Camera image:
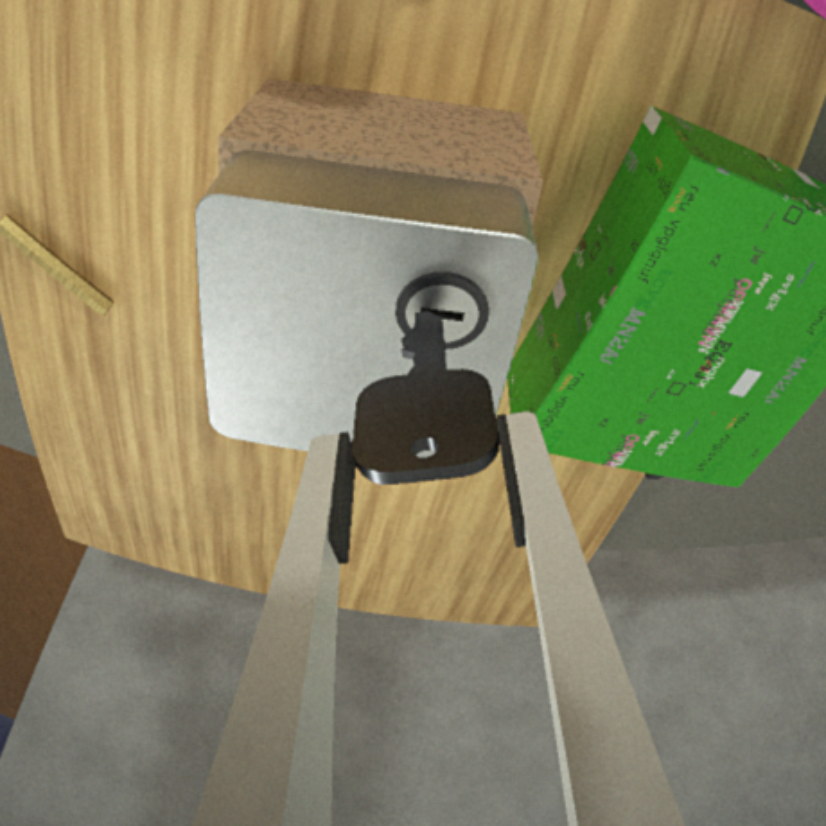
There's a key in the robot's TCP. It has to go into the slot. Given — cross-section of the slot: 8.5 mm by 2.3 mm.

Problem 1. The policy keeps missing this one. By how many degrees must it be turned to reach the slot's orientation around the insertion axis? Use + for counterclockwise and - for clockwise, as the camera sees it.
-16°
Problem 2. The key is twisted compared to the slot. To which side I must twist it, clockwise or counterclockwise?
Clockwise
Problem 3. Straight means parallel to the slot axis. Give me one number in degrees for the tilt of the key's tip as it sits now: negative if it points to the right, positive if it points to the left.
+3°
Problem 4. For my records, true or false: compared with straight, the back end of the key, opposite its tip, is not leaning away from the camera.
True
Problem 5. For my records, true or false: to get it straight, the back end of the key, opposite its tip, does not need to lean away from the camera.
False
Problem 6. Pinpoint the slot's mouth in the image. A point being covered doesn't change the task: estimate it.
(442, 314)
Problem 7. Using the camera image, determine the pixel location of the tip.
(421, 315)
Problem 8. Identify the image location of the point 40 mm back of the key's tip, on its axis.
(426, 472)
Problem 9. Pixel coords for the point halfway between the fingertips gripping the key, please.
(424, 437)
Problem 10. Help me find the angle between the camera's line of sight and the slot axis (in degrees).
37°
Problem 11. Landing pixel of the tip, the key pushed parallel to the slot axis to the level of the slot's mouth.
(421, 312)
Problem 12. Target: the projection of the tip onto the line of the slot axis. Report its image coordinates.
(442, 318)
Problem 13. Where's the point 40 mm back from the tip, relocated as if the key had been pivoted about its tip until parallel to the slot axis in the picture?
(411, 479)
